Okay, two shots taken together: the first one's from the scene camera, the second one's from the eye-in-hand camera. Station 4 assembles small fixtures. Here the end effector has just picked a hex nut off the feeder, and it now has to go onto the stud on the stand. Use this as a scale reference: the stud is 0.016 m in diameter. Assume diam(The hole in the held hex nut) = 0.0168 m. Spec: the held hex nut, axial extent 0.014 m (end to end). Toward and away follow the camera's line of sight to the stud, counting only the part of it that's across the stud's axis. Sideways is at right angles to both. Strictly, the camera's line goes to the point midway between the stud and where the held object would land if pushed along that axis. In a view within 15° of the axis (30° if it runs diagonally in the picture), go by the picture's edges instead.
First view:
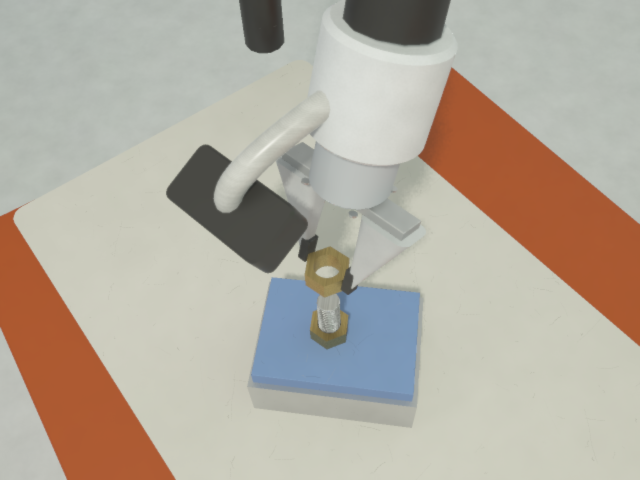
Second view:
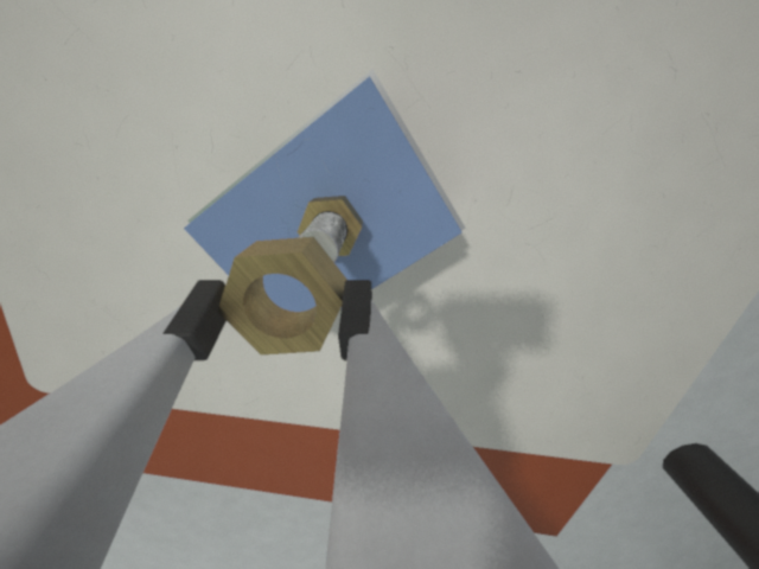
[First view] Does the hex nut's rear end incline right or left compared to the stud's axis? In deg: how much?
0°

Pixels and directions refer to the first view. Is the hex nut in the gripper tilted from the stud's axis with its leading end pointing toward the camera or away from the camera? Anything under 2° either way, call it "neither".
neither

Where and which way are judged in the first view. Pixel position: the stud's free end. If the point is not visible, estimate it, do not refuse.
(328, 301)

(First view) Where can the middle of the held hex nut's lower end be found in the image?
(327, 277)

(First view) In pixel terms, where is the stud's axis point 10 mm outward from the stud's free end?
(327, 293)

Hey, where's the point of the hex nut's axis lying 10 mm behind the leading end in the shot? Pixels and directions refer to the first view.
(327, 269)

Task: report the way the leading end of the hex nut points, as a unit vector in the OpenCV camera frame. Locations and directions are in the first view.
[0.03, 0.56, 0.83]

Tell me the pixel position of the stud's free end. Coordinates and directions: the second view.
(316, 250)

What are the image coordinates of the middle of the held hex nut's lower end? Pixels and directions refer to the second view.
(294, 284)

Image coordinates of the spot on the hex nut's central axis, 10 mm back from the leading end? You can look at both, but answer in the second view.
(284, 300)

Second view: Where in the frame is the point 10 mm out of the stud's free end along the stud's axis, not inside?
(311, 259)

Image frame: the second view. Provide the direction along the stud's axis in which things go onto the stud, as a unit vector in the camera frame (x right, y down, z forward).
[0.00, -0.40, 0.92]

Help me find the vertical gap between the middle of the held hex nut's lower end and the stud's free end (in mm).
30.9 mm

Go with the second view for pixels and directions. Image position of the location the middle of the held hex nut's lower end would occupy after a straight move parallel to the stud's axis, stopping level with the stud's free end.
(315, 250)

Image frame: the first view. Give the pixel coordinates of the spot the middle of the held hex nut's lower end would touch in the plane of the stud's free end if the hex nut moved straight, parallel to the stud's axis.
(328, 301)

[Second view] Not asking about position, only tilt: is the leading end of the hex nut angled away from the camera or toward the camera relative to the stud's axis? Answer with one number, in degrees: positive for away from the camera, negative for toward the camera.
0

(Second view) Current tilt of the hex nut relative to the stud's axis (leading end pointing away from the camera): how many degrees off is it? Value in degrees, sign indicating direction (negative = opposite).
0
